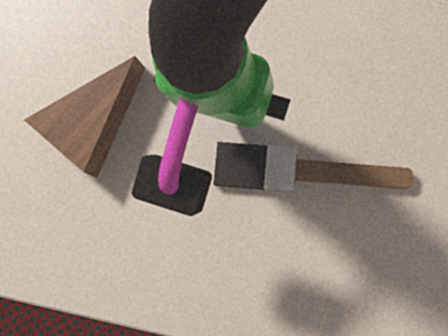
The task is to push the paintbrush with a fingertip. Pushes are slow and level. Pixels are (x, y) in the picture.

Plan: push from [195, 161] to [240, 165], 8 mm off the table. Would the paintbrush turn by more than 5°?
No
